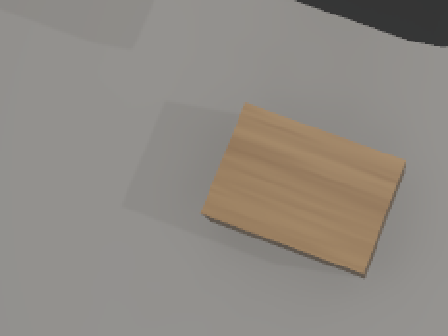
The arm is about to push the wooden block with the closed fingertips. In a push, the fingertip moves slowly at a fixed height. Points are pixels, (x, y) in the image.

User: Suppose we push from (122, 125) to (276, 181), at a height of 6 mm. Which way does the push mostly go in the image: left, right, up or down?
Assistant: right

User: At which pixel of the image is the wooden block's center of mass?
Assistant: (305, 191)

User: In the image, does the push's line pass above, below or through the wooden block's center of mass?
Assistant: Through it

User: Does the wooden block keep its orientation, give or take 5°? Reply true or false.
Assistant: true
